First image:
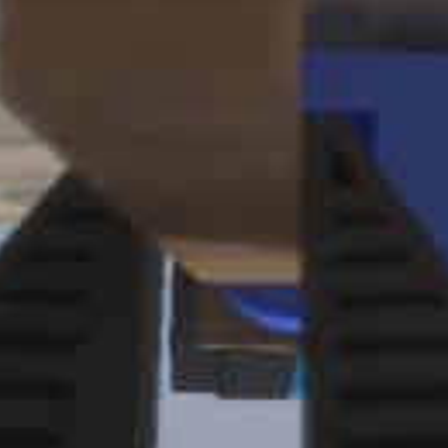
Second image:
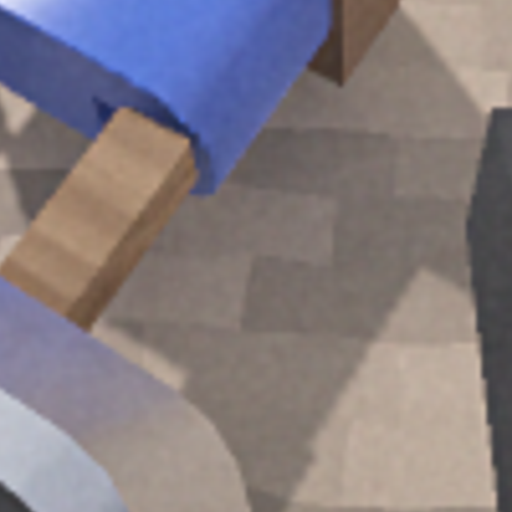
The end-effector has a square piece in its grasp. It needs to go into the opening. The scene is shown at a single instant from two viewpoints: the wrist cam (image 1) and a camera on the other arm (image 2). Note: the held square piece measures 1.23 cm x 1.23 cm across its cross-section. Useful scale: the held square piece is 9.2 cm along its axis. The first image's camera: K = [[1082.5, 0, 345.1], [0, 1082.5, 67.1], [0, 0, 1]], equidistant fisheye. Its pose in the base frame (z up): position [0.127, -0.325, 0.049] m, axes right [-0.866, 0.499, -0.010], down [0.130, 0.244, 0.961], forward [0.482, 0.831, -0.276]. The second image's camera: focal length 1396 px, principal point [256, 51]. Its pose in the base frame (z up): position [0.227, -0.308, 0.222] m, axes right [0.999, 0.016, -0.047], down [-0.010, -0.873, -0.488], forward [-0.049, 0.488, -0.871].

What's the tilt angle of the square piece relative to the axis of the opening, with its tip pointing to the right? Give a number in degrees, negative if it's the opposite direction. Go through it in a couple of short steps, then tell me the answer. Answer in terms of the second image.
Tip at [164, 138]
30 mm back along its center line: [45, 299]
If it were straight, that would be at [44, 299]
The difference has a component of 0.3 px to the right
At about 6.97 px/mm, that's 0.3 / 6.97 = 0.0 mm
Its rear end leans asin(0.0 / 30) = 0° that way
Answer: 0
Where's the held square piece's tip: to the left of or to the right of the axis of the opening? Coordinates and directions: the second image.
right
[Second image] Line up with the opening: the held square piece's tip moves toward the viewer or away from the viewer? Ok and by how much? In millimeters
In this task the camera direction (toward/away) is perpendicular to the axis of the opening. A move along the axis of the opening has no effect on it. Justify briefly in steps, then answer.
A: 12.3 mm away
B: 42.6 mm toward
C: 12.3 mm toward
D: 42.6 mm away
Tip at [164, 138], opening at [128, 131]
Gap along the axis ≈ 1.4 mm
Pushed straight in, it lands at [169, 131]
Its miss has a component of 23.9 px toward the viewer
Scale that way ≈ 1.94 px/mm
Offset = 23.9 / 1.94 = 12.3 mm
Answer: A
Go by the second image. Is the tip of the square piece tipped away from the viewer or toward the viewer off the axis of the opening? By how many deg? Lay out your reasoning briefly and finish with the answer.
If it were straight, the square piece would be seen about 72° from end-on
It's seen about 72° from end-on
Its rear end leans 72 - 72 = 0°
Answer: 0 degrees
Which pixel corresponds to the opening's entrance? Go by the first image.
[326, 159]
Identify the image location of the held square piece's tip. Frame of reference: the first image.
[251, 232]
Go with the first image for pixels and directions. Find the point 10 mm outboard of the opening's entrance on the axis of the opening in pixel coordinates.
[328, 142]
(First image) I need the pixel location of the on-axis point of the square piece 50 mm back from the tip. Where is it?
[220, 151]
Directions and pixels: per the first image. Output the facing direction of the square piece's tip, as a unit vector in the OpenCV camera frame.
[-0.04, 0.28, 0.96]
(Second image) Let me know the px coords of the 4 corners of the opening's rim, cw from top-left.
[90, 94], [156, 132], [165, 167], [102, 129]
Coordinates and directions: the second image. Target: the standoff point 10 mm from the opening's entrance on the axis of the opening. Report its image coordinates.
[91, 179]
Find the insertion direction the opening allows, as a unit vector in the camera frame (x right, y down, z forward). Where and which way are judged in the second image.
[0.54, -0.74, 0.39]
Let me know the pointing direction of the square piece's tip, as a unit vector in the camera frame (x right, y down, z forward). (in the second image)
[0.54, -0.74, 0.39]
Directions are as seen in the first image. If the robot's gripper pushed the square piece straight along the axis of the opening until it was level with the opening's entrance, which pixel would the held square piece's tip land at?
[252, 234]
